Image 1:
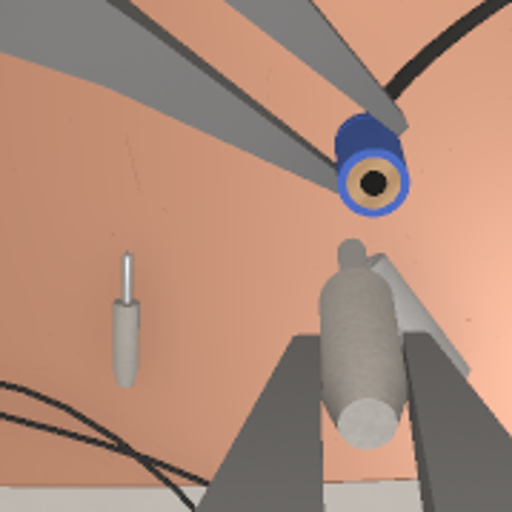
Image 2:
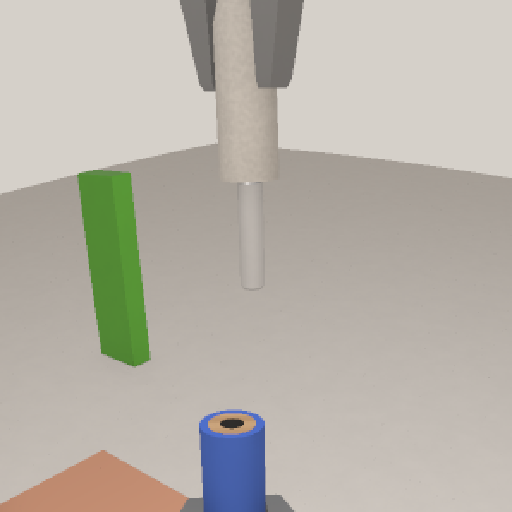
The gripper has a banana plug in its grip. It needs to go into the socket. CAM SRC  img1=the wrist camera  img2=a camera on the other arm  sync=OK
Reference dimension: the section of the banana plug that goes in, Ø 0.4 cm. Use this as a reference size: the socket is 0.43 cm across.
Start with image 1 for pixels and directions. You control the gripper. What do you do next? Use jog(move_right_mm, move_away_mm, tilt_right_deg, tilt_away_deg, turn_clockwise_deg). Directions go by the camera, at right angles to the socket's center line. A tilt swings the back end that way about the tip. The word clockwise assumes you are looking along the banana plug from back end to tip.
jog(4.5, -1.1, 0, 0, 0)
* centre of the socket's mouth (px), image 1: (373, 183)
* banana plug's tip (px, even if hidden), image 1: (351, 249)
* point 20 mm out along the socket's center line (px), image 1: (380, 226)
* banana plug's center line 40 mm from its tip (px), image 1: (363, 381)
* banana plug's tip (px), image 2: (252, 288)
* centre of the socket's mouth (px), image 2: (231, 423)
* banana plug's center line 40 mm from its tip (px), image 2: (244, 40)
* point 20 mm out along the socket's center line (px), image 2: (228, 316)
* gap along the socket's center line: 25.2 mm
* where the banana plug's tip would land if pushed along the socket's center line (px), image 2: (255, 428)
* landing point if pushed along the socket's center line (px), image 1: (346, 193)

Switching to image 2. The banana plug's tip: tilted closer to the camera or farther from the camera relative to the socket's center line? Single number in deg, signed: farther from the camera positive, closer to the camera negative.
0
